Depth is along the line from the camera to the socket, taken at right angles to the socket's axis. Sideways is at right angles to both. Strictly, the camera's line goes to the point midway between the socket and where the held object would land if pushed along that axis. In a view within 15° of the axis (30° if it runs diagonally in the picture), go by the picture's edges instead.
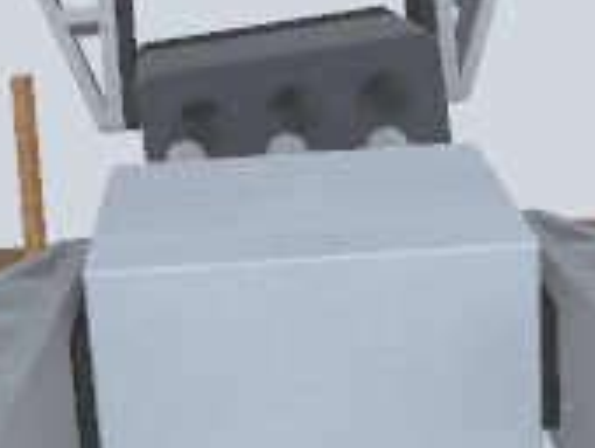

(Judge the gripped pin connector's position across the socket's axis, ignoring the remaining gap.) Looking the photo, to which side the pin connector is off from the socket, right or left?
Left
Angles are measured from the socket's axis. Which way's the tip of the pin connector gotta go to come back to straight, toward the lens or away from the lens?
Away
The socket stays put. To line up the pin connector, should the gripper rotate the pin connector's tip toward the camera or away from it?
Rotate the tip 3° away from the camera.
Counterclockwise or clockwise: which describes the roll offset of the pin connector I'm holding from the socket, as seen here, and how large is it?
Clockwise, 4°.
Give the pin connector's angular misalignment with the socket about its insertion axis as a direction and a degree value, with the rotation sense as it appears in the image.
clockwise 4 deg
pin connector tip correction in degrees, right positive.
-5
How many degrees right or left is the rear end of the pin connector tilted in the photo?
5° left.
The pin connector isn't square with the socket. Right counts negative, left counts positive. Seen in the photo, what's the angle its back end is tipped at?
5°
